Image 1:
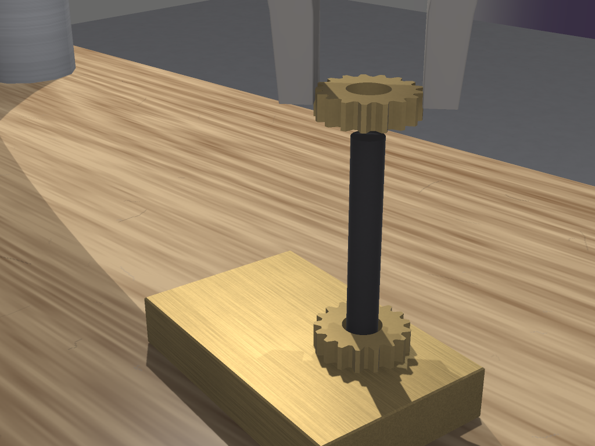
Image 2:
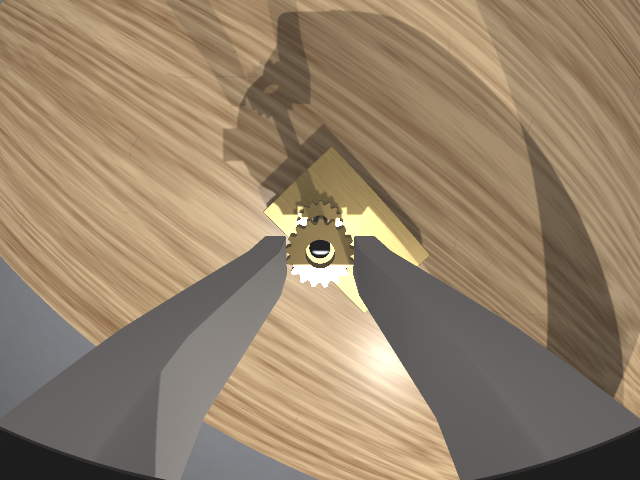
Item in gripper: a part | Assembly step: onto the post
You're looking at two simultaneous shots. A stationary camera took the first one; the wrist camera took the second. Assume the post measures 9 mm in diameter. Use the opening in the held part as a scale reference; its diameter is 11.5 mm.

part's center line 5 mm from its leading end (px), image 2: (320, 252)
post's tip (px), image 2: (319, 248)
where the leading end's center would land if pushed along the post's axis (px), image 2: (320, 246)
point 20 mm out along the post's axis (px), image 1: (370, 58)

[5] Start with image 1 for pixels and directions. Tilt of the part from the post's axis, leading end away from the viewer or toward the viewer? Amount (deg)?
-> away, 0.2°
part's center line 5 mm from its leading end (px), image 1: (368, 96)
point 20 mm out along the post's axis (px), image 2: (319, 261)
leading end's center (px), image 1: (367, 116)
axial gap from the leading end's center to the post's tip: 5 mm
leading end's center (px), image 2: (320, 249)
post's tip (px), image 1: (368, 135)
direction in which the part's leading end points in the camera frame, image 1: [0.00, 0.91, 0.42]
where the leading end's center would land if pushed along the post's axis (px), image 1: (367, 136)
